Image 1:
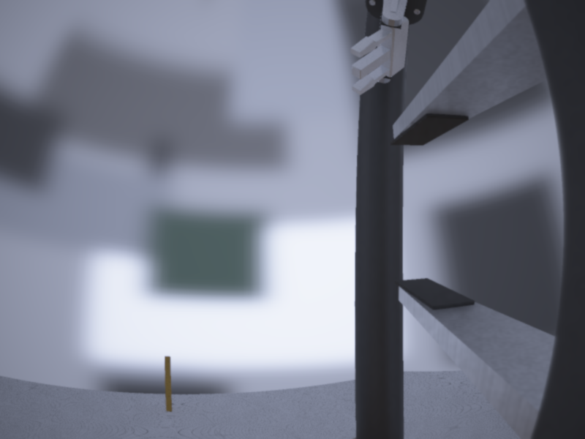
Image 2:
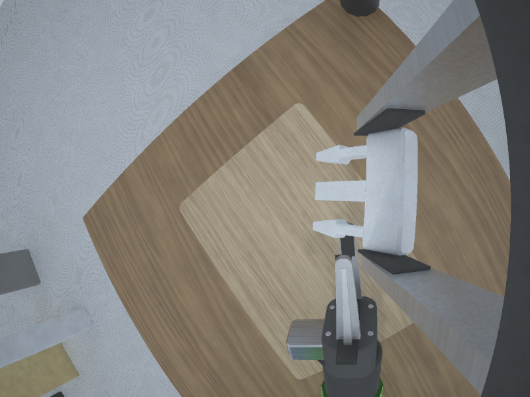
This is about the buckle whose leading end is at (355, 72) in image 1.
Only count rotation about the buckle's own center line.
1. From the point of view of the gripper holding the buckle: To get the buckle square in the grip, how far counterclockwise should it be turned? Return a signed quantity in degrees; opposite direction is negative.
+5

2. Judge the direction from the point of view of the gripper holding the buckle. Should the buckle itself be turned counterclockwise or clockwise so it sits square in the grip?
Counterclockwise

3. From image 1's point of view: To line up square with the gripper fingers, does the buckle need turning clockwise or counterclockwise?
Clockwise

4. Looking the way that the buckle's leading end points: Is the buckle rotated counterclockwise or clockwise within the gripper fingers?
Clockwise
